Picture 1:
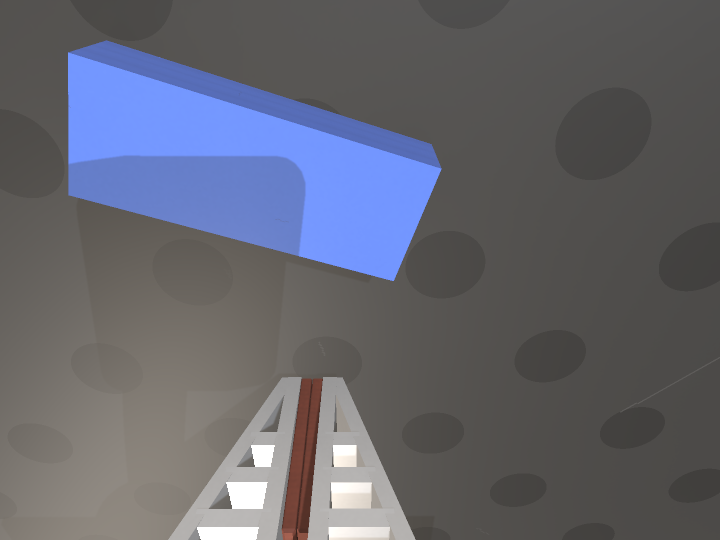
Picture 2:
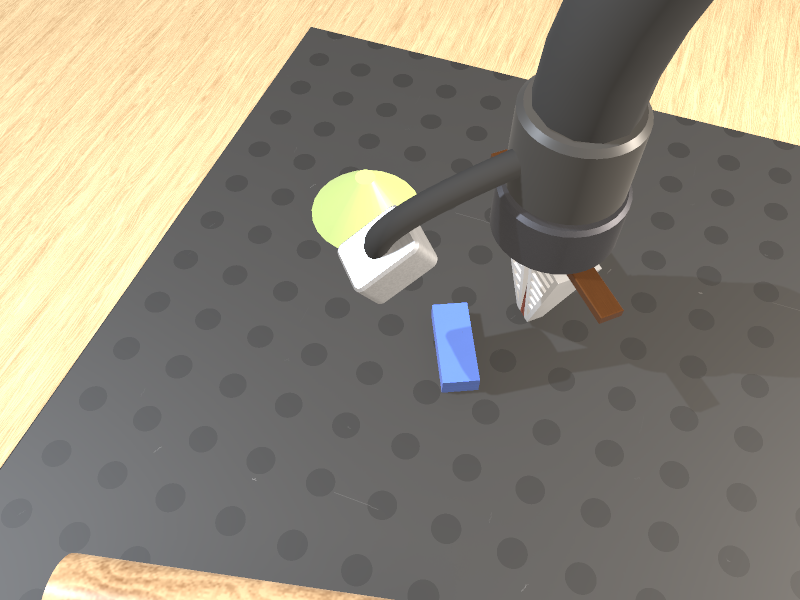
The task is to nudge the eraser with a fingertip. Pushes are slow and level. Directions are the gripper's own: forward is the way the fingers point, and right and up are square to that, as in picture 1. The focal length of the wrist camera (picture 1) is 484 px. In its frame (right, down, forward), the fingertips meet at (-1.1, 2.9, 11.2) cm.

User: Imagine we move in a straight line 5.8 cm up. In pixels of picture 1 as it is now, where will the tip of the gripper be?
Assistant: (295, 149)

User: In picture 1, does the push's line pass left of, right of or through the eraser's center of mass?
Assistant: Right of it

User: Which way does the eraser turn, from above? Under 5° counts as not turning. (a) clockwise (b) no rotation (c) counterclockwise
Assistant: c

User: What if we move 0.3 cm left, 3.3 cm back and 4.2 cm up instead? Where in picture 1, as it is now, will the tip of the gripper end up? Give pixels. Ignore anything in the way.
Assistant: (256, 357)
